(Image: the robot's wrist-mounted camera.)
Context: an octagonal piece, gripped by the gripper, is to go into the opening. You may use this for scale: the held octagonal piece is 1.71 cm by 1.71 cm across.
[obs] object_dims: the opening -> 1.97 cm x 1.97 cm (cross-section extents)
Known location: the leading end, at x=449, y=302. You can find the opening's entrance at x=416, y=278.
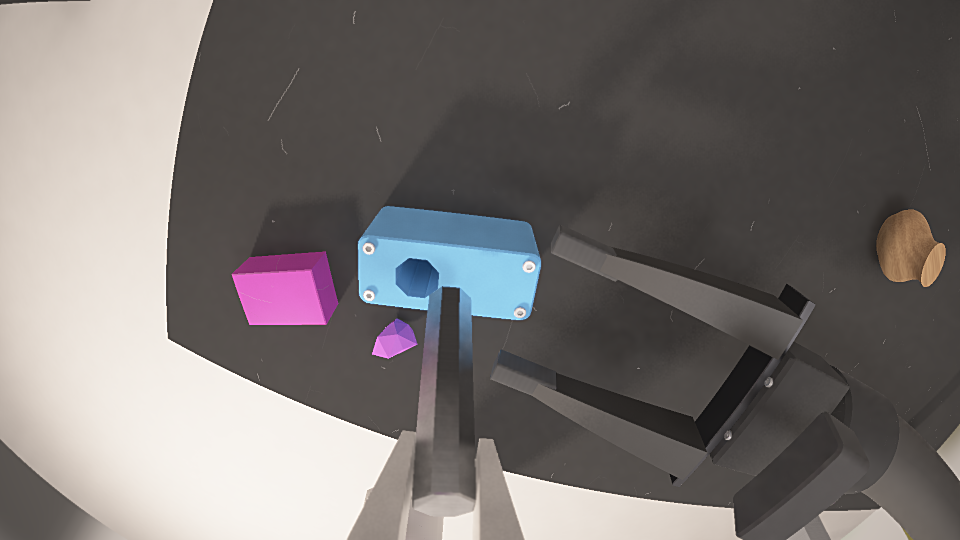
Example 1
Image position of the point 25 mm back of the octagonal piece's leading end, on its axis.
x=447, y=345
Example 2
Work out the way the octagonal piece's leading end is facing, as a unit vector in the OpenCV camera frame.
[-0.04, -0.58, 0.81]
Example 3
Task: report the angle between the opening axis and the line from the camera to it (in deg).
30
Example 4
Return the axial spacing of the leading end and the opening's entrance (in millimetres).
17.2
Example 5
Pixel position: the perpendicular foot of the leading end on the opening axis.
x=410, y=298
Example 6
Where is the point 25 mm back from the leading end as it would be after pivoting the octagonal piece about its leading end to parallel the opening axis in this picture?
x=444, y=338
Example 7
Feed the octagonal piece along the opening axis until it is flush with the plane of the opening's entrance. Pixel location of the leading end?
x=452, y=282
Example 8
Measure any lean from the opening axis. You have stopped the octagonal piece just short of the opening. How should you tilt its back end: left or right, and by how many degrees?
Left, 4°
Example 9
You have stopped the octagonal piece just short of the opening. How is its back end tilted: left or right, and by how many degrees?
Right, 4°
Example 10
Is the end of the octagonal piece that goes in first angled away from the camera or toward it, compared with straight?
toward
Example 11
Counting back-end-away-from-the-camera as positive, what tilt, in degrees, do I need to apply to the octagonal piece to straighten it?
-7 degrees
